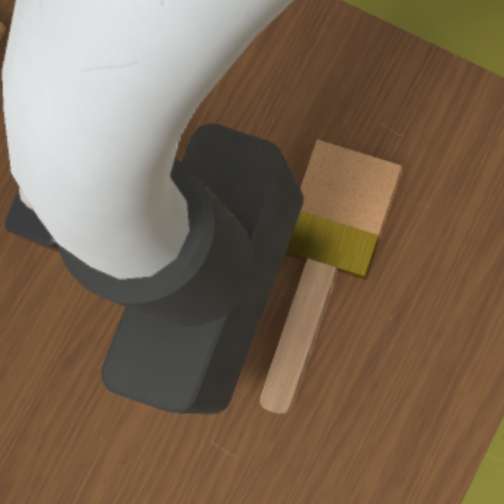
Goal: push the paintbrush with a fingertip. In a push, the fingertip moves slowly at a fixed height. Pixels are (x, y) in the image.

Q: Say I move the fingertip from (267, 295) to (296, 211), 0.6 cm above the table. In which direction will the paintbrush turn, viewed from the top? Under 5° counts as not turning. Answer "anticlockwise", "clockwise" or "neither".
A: clockwise

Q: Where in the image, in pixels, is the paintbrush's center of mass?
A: (326, 254)

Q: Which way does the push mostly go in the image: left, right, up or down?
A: up
